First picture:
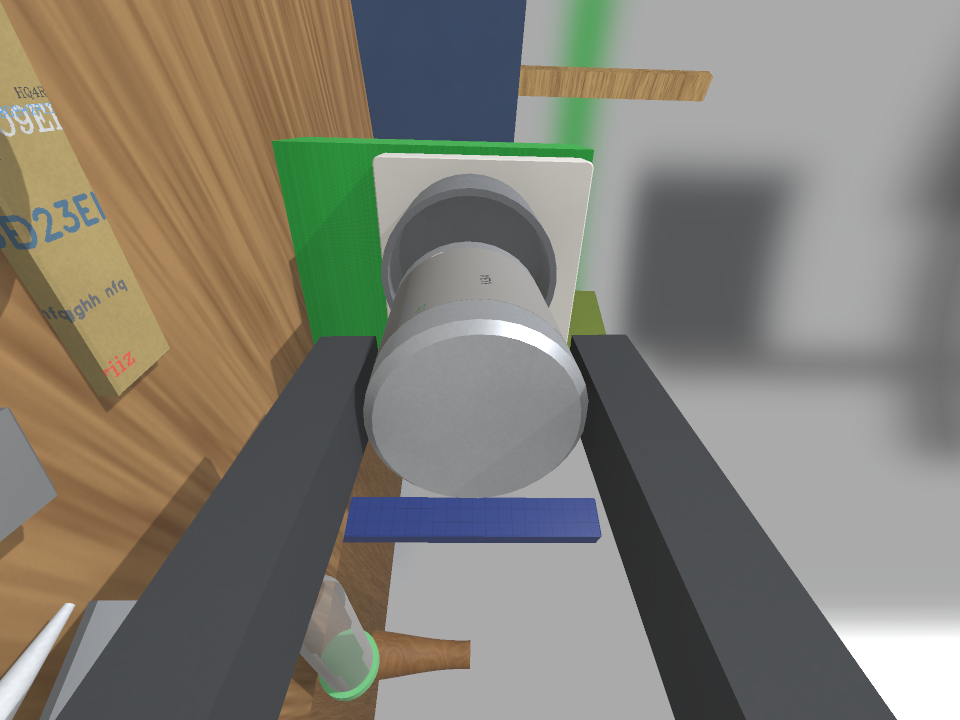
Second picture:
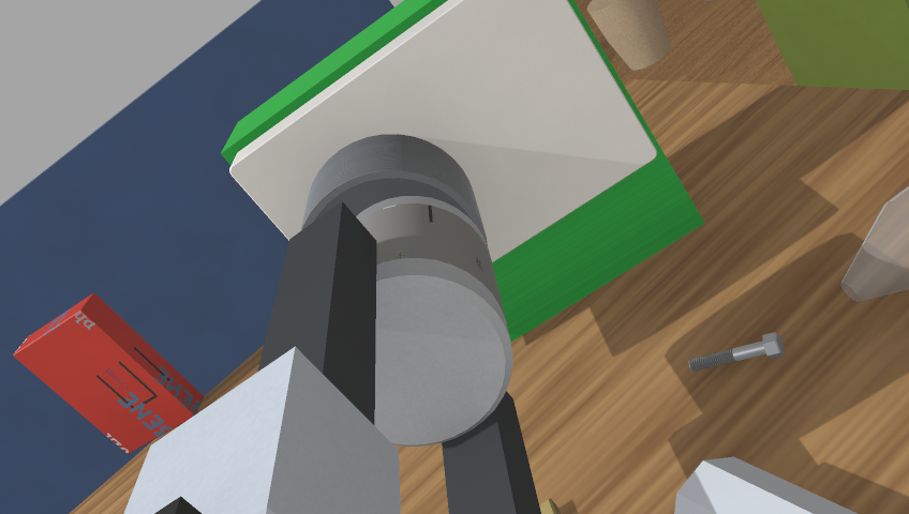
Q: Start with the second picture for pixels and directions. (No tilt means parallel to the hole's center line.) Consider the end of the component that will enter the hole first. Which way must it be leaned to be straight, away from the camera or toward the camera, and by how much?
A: Toward the camera, 2.3°

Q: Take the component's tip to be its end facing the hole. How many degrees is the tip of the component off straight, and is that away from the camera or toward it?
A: 2.3°, away from the camera

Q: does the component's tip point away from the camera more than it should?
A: yes

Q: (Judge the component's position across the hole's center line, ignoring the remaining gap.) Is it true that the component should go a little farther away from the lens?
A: Yes

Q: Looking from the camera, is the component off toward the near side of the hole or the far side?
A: Near side

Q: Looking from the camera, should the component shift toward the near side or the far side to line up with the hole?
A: Far side

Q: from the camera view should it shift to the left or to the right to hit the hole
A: to the left

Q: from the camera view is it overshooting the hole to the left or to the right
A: to the right

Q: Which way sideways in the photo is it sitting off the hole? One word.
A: right
